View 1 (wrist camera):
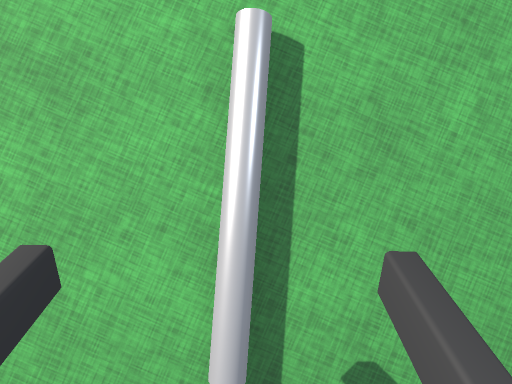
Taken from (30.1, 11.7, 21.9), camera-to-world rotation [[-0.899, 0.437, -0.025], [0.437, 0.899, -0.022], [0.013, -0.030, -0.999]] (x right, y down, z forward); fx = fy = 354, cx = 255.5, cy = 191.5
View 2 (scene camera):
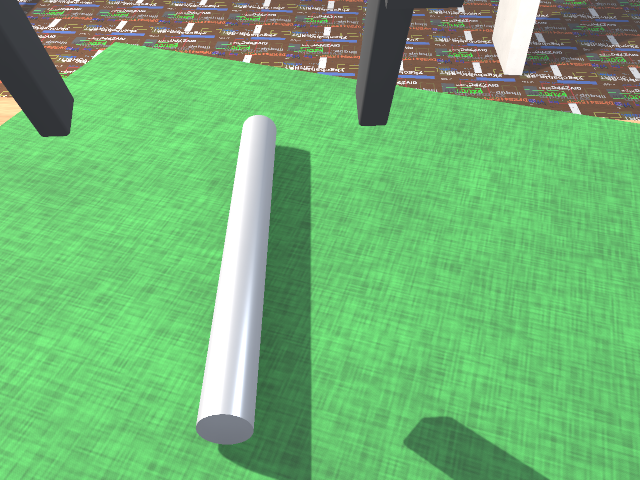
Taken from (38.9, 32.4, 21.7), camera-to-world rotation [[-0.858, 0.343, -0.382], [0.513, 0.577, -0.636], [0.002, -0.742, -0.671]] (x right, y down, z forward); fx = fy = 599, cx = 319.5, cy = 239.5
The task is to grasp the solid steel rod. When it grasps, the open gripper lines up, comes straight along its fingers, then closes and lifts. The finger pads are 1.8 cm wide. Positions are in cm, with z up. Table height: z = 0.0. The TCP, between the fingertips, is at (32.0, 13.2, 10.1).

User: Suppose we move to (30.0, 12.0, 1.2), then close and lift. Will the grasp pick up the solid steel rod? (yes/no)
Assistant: yes

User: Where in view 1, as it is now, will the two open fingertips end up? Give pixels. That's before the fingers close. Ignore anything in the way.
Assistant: (162, 205) and (345, 208)
